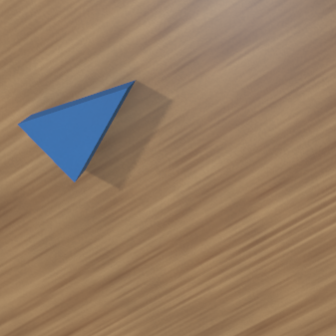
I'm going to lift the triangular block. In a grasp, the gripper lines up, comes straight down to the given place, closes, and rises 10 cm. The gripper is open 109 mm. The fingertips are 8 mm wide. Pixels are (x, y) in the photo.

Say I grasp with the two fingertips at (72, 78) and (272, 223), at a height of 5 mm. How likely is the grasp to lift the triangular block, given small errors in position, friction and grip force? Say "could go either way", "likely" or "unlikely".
could go either way
